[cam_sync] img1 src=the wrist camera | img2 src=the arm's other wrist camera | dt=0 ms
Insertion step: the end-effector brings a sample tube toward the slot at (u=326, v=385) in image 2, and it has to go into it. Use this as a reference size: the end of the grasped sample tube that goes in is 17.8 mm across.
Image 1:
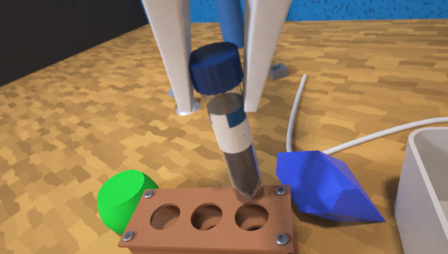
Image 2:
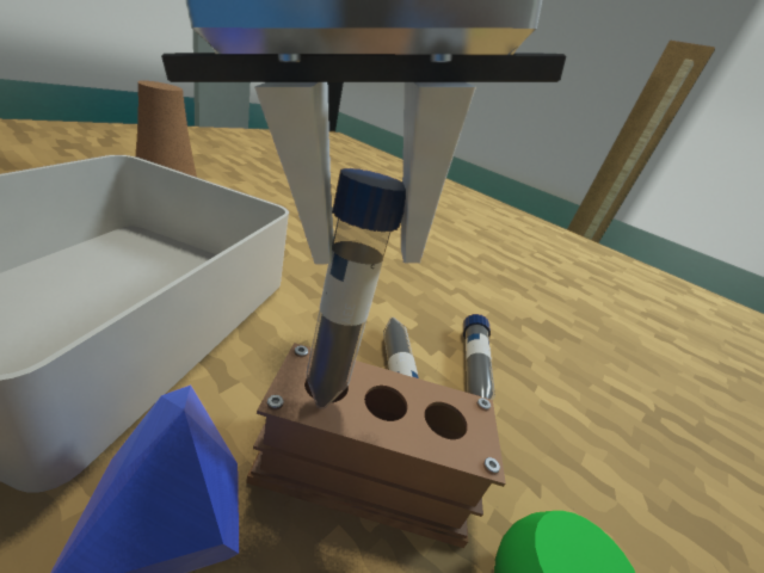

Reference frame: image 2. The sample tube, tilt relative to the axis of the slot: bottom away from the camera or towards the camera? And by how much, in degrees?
4 deg towards
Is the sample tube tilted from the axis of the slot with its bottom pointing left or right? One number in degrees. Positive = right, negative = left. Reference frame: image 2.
0
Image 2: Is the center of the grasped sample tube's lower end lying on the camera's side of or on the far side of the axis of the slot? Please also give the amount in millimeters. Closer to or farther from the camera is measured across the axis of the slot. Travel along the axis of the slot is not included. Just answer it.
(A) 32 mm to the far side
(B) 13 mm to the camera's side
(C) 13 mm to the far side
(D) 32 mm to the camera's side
B
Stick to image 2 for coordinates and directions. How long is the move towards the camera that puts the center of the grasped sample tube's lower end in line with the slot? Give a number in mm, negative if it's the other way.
-13
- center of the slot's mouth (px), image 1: [251, 215]
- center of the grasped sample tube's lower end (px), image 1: [251, 196]
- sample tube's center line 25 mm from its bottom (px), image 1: [243, 169]
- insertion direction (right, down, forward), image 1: [0.22, 0.81, 0.55]
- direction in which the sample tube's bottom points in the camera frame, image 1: [0.23, 0.76, 0.61]
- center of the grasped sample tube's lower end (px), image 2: [321, 405]
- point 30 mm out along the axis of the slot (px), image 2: [338, 334]
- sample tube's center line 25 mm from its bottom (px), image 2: [332, 359]
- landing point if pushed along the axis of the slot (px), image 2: [320, 407]
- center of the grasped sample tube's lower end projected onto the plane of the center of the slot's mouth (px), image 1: [251, 198]
